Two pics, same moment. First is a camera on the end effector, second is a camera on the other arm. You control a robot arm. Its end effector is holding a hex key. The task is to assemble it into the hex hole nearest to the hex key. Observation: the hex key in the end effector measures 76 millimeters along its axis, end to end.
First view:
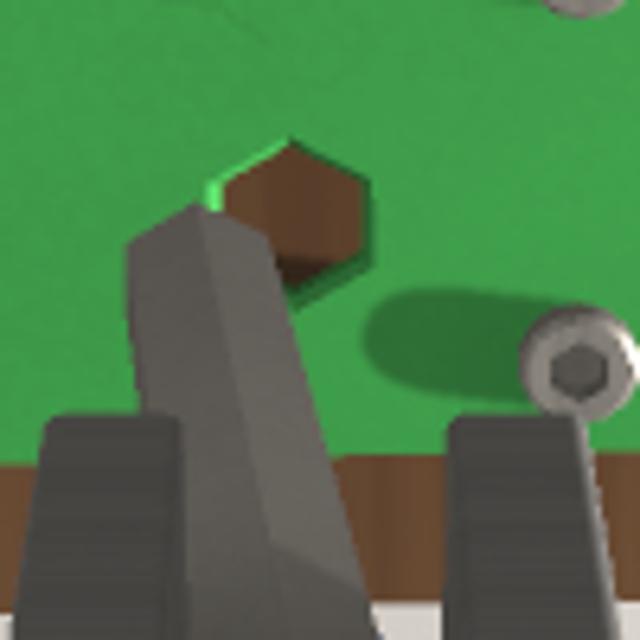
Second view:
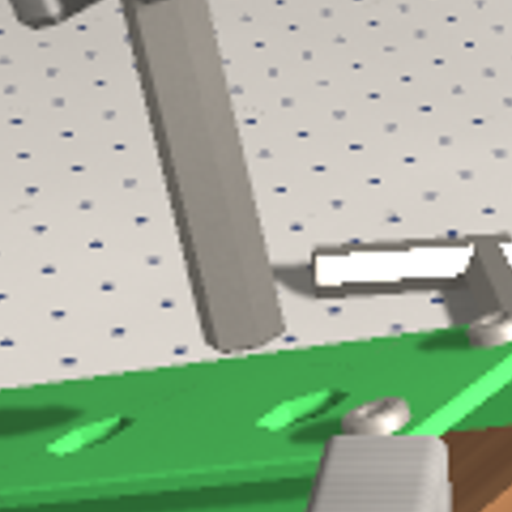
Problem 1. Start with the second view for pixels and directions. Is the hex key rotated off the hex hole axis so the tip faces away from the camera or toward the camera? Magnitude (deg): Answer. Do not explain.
Away, 4 degrees
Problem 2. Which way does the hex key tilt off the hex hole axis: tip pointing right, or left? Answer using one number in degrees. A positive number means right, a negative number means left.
-5
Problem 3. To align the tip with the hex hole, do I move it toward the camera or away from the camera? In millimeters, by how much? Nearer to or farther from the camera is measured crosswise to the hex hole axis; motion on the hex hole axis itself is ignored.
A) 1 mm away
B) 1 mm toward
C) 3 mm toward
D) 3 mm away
C
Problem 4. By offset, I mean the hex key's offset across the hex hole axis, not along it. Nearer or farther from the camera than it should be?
farther
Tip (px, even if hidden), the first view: (196, 274)
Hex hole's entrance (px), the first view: (290, 226)
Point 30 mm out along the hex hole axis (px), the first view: (285, 502)
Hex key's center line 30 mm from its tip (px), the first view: (258, 575)
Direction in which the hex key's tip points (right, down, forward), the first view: [-0.12, -0.31, 0.94]
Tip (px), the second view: (246, 340)
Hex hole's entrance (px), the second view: (303, 408)
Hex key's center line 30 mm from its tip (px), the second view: (173, 41)
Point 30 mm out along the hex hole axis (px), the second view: (201, 114)
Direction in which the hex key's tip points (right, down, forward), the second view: [0.18, 0.95, 0.25]
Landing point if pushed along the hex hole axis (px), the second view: (270, 410)
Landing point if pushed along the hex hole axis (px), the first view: (201, 217)
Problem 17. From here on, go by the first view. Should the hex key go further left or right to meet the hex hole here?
right
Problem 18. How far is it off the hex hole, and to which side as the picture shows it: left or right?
4 mm to the left
